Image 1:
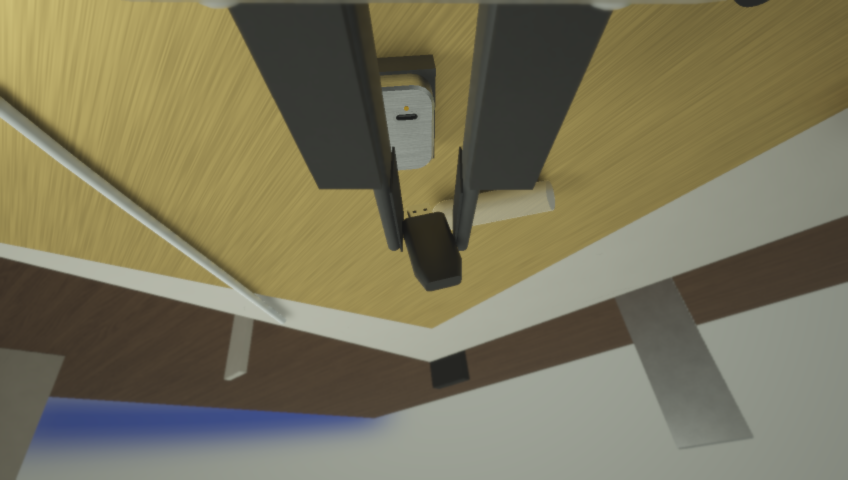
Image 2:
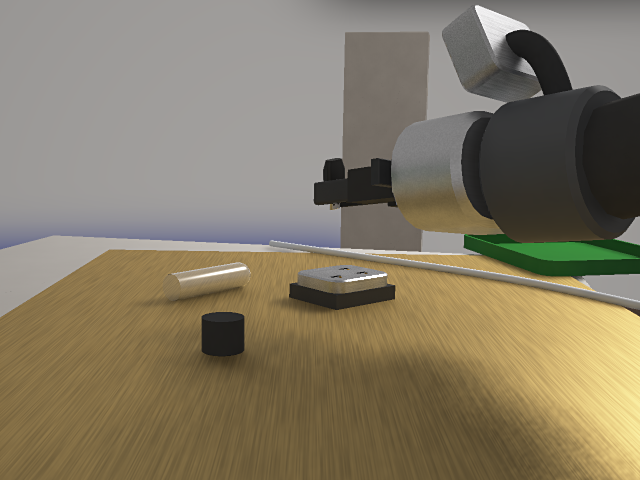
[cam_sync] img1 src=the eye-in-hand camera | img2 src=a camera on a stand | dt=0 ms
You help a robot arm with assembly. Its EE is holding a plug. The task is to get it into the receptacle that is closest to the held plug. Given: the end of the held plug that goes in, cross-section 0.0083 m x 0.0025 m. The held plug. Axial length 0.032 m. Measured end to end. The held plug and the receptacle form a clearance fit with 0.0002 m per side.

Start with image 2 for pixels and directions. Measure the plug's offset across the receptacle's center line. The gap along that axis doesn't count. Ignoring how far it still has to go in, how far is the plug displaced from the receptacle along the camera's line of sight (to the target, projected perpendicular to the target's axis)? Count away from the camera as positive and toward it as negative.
+2 mm

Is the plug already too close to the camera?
No

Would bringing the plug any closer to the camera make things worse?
No

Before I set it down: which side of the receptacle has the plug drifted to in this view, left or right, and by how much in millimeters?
Left, 1 millimeter

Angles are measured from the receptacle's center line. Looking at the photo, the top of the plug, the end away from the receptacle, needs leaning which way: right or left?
right

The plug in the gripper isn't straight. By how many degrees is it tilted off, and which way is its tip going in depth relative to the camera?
9°, tip away from the camera

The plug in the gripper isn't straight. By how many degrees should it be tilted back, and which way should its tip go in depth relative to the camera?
9°, tip toward the camera
